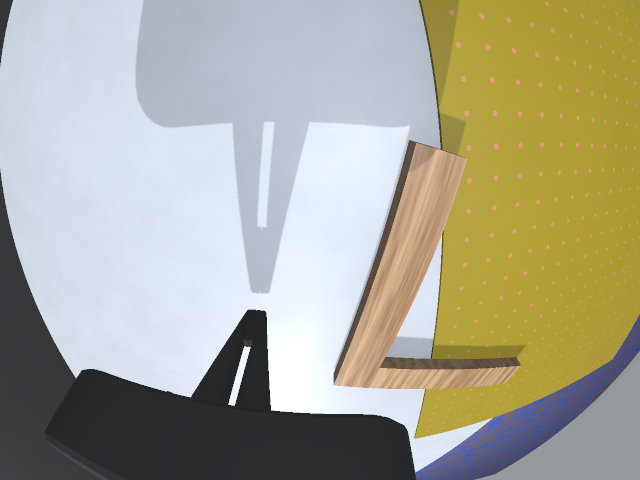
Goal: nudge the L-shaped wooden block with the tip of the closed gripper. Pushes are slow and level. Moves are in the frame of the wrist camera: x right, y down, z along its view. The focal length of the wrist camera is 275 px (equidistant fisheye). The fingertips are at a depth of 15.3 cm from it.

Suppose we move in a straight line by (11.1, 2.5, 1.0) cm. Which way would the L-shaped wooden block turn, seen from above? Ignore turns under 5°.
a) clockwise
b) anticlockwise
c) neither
c

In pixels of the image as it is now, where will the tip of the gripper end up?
(433, 341)

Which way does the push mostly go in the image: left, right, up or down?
right

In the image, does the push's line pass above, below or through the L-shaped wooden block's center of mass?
Through it
